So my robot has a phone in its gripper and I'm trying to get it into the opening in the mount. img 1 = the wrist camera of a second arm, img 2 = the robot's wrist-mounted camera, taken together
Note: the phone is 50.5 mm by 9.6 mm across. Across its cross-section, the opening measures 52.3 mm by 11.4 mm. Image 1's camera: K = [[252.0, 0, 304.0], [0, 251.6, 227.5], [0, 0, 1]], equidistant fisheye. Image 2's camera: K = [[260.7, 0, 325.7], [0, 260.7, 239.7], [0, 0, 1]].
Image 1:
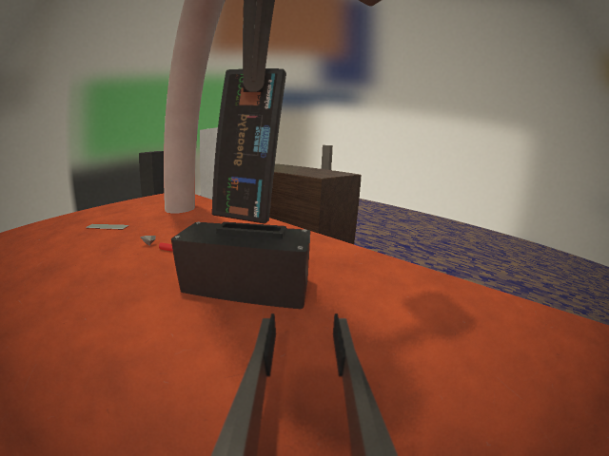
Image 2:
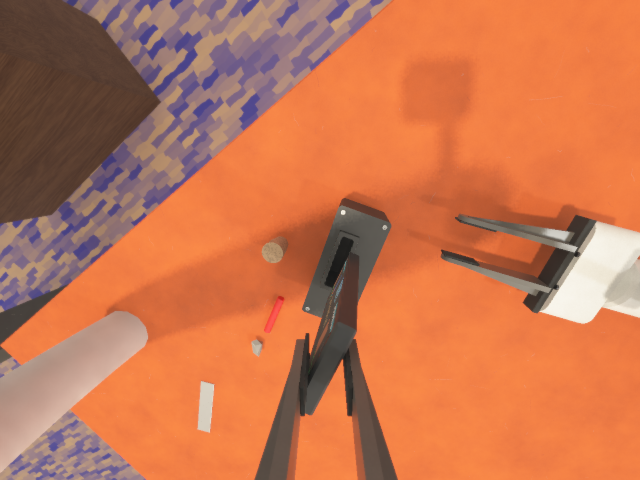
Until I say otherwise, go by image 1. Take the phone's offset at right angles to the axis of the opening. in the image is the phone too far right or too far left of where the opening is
too far left
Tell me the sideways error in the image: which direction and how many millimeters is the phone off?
Left, 9.6 mm
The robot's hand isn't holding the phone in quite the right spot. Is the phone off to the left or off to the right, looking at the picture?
It's off to the left.
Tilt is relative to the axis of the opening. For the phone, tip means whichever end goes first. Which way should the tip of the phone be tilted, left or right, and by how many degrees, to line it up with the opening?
Right, 5 degrees
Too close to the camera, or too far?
Too close.
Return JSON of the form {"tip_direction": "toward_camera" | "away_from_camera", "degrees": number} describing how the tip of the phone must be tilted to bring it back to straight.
{"tip_direction": "away_from_camera", "degrees": 2}
